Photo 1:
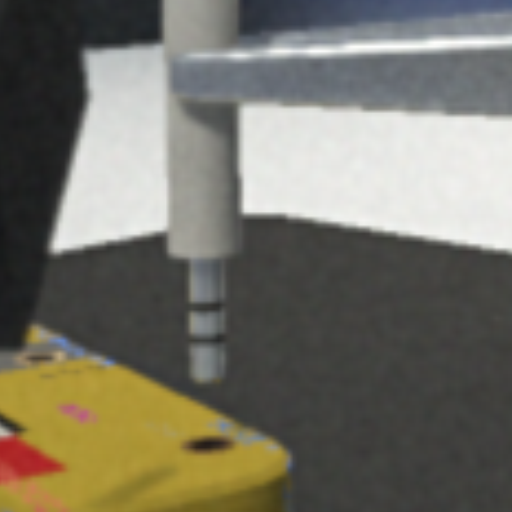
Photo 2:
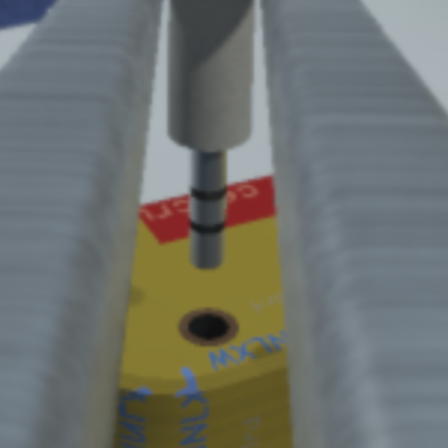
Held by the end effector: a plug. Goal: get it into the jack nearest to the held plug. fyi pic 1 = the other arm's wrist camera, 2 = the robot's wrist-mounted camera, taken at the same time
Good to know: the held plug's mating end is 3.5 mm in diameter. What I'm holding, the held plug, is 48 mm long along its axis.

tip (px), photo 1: (207, 380)
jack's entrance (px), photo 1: (208, 445)
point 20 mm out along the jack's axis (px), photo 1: (205, 260)
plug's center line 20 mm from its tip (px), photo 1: (204, 194)
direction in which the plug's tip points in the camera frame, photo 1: [0.01, 1.00, 0.06]
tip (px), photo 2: (206, 263)
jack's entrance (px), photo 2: (208, 327)
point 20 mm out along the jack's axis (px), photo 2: (212, 141)
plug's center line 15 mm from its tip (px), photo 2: (209, 121)
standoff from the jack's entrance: 7 mm
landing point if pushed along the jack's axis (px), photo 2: (205, 327)
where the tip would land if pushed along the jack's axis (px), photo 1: (209, 445)

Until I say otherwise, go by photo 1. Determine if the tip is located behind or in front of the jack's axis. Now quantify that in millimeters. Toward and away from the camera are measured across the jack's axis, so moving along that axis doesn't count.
0 mm

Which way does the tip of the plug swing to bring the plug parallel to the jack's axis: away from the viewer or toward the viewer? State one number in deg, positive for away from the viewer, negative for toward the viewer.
0
